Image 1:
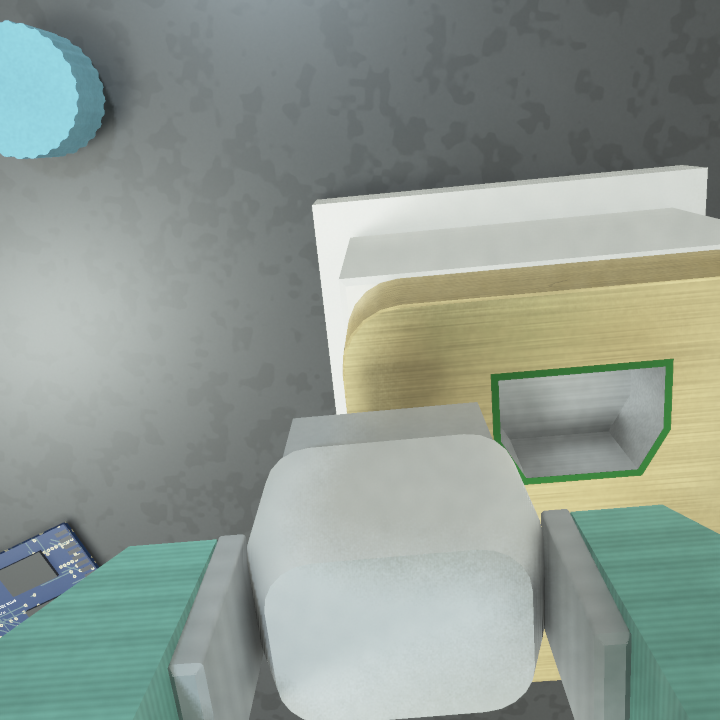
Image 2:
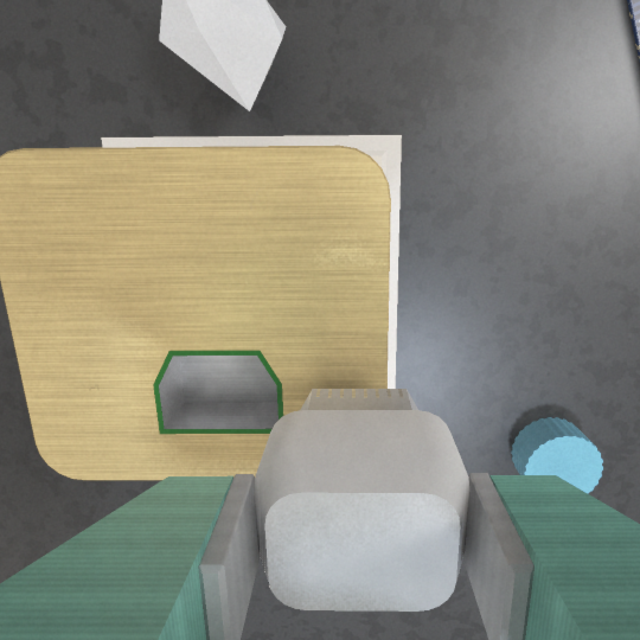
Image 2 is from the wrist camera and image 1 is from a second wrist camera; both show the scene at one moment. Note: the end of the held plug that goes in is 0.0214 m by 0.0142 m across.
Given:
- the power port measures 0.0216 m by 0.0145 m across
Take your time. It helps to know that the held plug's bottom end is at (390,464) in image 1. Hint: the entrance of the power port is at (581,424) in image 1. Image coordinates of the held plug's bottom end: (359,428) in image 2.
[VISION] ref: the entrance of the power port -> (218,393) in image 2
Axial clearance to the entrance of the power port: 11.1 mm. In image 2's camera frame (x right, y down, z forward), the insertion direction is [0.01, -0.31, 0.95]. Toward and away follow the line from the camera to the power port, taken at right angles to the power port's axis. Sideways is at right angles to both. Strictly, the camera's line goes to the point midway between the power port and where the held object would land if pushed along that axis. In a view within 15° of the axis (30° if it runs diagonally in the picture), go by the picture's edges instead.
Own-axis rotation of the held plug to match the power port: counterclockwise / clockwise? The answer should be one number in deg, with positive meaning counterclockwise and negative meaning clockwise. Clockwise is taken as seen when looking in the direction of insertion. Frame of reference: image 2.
0.0
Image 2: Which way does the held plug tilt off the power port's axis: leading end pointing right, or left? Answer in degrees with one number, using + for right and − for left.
0.8
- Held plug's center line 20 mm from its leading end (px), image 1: (396,562)
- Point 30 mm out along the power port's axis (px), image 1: (671,552)
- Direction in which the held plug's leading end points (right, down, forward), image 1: [-0.01, -0.30, 0.95]
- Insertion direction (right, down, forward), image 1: [0.01, -0.31, 0.95]
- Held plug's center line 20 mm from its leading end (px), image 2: (360,498)
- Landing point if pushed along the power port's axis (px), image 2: (357,401)
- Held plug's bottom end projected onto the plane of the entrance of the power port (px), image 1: (388,427)
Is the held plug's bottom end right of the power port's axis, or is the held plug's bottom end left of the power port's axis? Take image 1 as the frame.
Left
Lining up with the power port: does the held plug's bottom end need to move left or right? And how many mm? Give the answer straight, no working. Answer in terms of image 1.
24.2 mm right
